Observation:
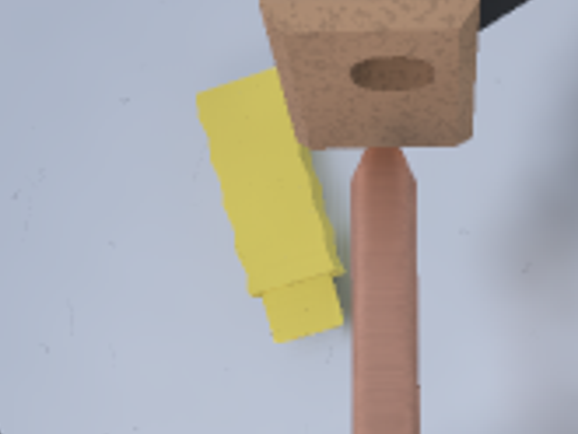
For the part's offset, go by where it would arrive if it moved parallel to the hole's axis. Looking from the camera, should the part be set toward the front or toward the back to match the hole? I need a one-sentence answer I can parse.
It should be set toward the front.

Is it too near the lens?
No

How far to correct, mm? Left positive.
-1.4 mm

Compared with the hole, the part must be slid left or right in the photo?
Right
